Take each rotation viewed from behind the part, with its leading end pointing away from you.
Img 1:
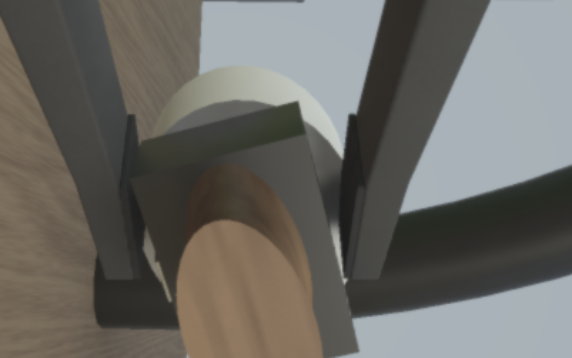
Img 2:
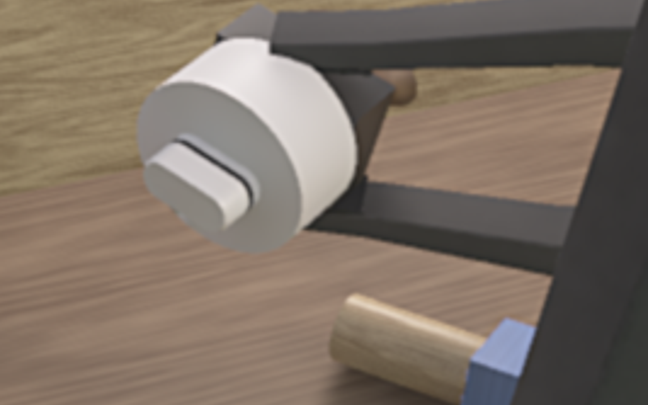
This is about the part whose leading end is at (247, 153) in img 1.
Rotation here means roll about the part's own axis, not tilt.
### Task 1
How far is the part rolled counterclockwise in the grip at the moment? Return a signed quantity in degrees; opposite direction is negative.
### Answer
15
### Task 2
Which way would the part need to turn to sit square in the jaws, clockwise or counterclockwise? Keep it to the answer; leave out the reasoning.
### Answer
Clockwise
